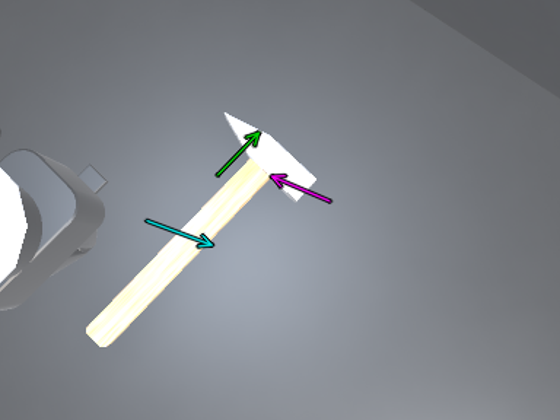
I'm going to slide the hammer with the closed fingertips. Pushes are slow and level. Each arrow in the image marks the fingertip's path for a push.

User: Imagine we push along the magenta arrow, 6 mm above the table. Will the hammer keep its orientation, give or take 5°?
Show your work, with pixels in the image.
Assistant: The push goes from [329, 201] to [272, 176].
In the image, it goes mostly left.
The center of mass is at [261, 171].
The push's line passes through the center of mass.
Pushing left, through the center of mass, slides it with almost no turn.
Answer: Yes.
